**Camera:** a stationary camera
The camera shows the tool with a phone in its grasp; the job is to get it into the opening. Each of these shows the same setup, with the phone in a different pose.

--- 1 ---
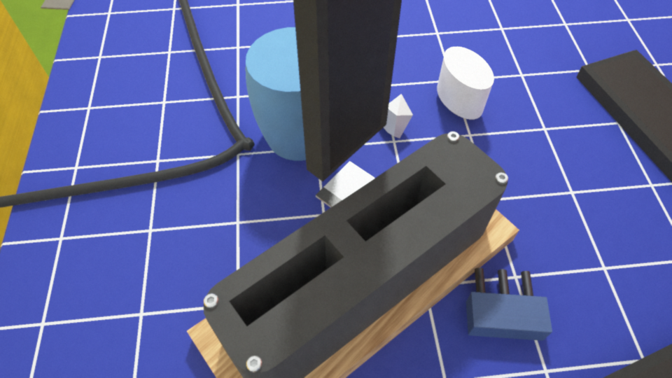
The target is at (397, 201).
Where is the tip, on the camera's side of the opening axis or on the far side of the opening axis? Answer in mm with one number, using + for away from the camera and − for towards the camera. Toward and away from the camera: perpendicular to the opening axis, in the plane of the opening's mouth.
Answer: +24
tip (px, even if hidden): (347, 148)
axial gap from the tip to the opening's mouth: 5 mm

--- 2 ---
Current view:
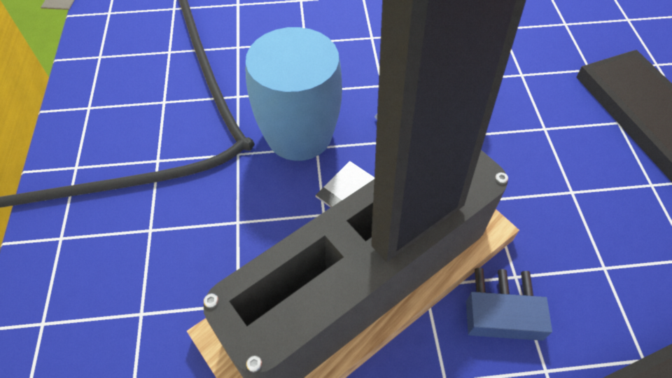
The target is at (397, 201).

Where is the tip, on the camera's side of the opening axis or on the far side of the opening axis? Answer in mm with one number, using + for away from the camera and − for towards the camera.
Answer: -11
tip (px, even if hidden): (418, 227)
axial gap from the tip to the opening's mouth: 1 mm

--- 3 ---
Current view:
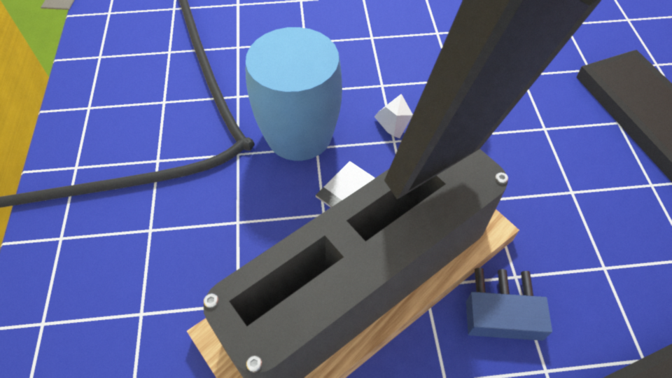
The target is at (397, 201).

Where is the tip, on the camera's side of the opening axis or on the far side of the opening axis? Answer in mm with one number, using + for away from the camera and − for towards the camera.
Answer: +14
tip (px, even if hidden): (432, 165)
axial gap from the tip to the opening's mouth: 13 mm

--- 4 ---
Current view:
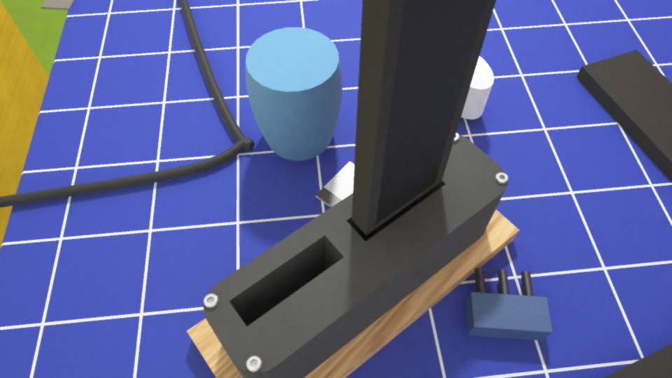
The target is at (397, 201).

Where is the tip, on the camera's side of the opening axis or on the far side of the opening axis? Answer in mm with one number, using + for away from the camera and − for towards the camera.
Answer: 0
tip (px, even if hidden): (397, 201)
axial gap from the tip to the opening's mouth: 0 mm

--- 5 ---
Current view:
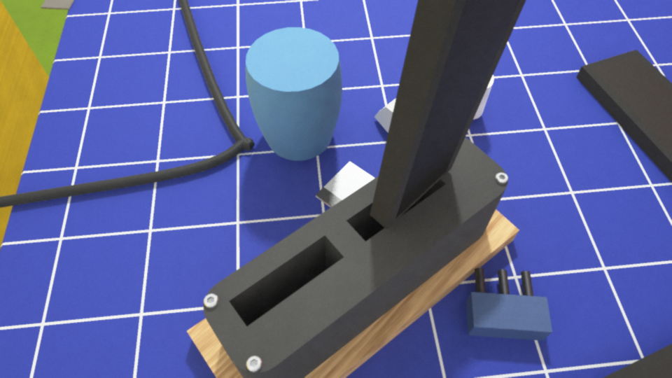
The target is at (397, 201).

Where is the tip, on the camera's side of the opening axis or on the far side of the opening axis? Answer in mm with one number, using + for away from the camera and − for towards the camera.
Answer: +6
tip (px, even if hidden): (411, 192)
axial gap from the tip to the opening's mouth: 1 mm

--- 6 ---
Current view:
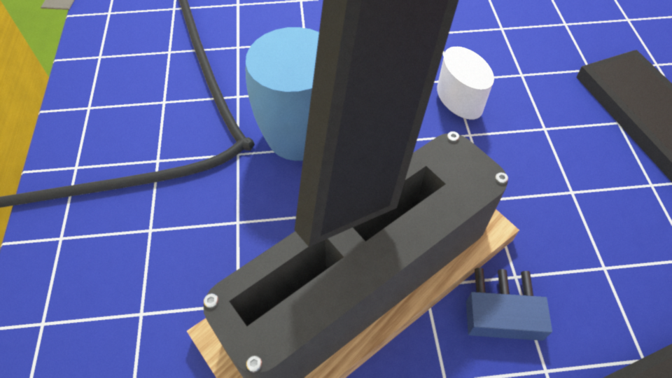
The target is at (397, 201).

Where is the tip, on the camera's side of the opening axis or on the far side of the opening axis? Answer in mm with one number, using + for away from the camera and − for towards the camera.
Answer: -22
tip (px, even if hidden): (347, 221)
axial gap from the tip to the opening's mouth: 15 mm

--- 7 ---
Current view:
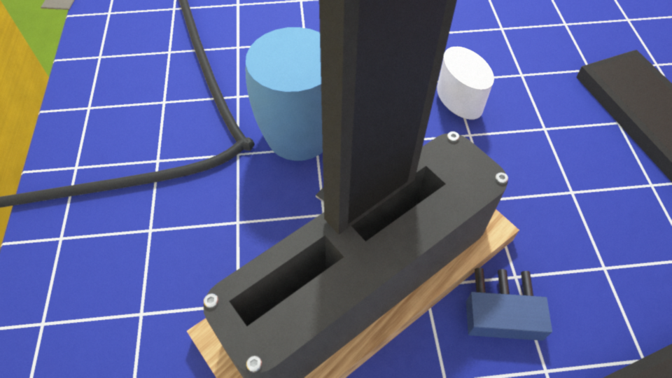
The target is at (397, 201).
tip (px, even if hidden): (370, 200)
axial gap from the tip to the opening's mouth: 0 mm

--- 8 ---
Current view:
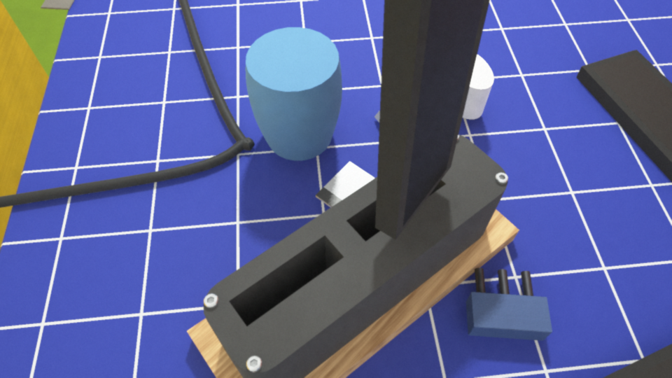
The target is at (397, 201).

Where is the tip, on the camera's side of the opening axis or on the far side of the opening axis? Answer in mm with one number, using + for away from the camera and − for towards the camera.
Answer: -2
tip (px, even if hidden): (414, 198)
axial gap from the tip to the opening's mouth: 9 mm
